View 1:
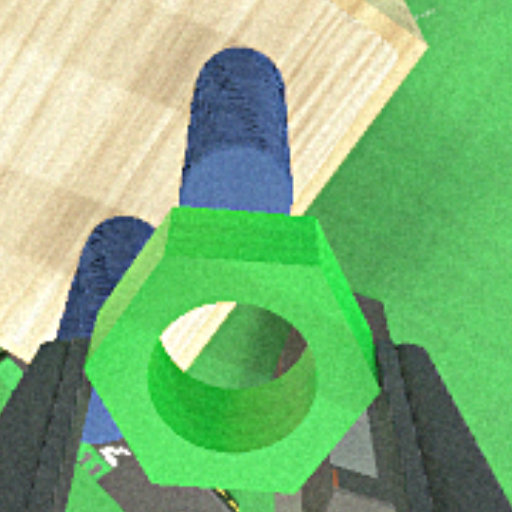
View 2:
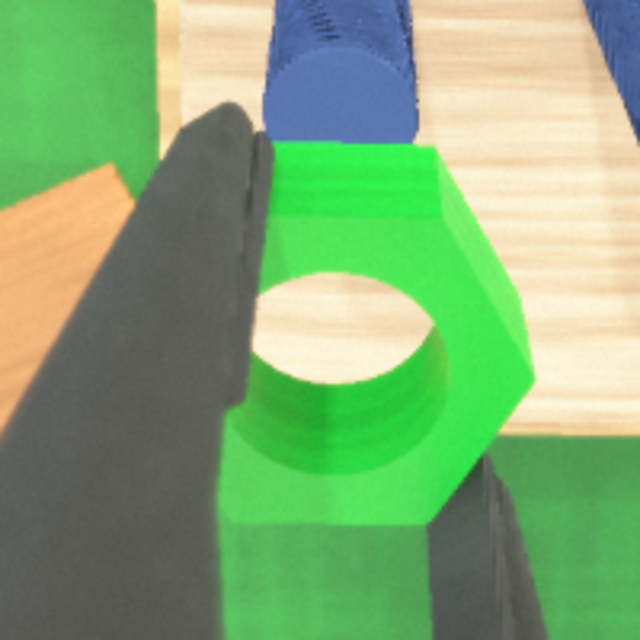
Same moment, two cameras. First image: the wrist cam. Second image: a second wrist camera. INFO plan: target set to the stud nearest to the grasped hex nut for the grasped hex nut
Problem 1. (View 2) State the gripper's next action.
It's lined up and straight, so slide it straight on.

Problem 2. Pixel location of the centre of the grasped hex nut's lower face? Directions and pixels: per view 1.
(235, 320)

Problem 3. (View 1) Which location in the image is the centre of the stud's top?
(236, 200)

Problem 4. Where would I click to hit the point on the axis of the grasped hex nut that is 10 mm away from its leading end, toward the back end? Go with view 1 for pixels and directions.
(233, 363)

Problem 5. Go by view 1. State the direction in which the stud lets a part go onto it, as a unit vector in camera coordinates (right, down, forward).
[0.00, -0.44, 0.90]

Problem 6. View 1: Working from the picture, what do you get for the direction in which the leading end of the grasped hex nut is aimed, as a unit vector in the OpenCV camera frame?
[0.01, -0.44, 0.90]

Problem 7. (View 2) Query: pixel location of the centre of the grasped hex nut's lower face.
(334, 291)

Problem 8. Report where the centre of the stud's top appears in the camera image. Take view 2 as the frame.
(340, 121)

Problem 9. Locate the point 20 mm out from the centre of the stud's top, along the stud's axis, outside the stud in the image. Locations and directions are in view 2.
(338, 203)

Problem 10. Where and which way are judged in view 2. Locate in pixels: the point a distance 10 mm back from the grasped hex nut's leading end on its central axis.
(333, 353)

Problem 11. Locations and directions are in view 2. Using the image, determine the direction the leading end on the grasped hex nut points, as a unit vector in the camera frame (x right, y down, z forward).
[-0.02, -0.46, 0.89]

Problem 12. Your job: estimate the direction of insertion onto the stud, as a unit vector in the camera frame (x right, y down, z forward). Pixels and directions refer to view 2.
[-0.02, -0.45, 0.89]

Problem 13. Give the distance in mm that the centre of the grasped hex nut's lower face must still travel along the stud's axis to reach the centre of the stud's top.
37.7 mm

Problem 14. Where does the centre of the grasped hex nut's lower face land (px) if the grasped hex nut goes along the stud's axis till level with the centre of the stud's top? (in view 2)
(338, 118)

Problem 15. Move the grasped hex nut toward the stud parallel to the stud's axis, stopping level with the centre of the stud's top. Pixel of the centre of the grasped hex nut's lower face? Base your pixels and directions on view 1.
(238, 200)
